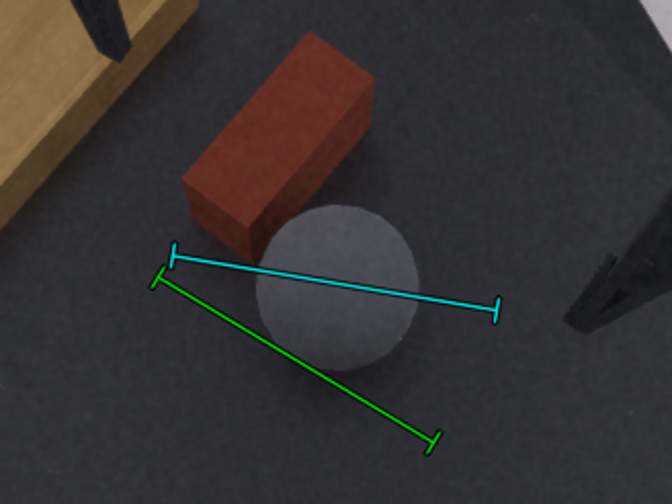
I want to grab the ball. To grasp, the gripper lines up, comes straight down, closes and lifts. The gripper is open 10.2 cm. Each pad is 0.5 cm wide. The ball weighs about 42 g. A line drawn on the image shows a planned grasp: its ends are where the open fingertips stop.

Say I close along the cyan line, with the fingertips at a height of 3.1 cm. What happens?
It's held firmly, and lifts cleanly.
